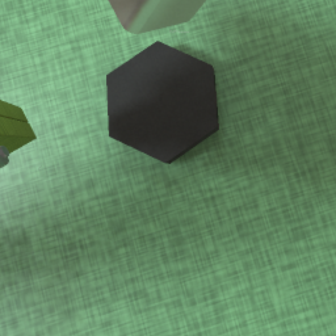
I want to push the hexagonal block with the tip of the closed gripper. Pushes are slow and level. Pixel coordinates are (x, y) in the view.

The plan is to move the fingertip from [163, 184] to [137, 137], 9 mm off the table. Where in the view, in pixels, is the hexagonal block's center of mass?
[163, 102]

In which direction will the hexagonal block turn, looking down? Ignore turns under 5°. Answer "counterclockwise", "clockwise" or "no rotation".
clockwise
